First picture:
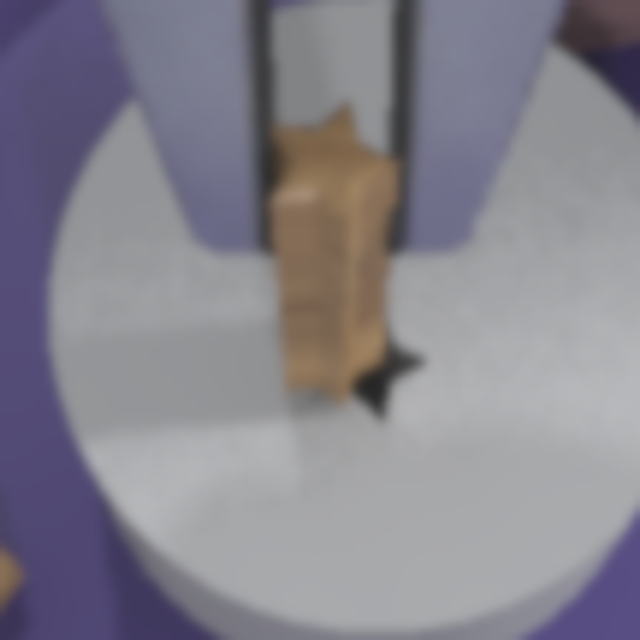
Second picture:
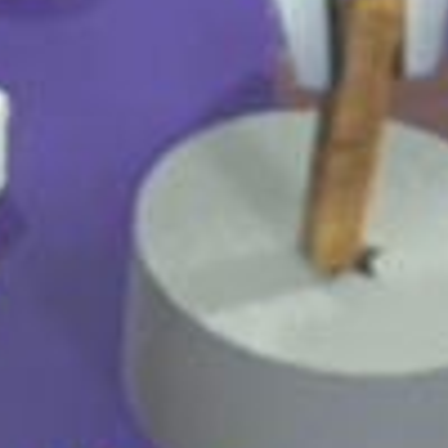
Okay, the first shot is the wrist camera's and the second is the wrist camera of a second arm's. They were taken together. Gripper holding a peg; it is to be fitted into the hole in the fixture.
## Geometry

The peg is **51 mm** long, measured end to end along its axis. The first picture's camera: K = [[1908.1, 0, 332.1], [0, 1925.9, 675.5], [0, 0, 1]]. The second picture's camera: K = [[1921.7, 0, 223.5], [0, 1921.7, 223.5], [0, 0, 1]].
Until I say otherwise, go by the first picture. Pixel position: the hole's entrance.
(363, 361)
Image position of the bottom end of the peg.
(329, 362)
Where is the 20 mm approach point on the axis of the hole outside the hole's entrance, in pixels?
(367, 295)
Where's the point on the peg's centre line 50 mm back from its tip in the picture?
(328, 163)
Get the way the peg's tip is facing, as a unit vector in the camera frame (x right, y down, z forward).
[0.00, 0.15, 0.99]
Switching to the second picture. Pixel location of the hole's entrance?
(348, 255)
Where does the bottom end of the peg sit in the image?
(328, 258)
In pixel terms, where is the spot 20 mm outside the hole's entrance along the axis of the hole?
(366, 157)
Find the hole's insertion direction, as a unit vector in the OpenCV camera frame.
[-0.10, 0.78, 0.62]
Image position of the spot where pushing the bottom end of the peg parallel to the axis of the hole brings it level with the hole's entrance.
(328, 259)
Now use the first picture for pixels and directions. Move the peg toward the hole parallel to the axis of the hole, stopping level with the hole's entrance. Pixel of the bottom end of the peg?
(329, 362)
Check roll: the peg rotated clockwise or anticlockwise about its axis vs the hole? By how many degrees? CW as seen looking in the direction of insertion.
0°
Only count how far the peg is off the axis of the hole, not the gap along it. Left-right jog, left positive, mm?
-4 mm
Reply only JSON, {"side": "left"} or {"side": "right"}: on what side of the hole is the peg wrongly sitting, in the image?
{"side": "left"}
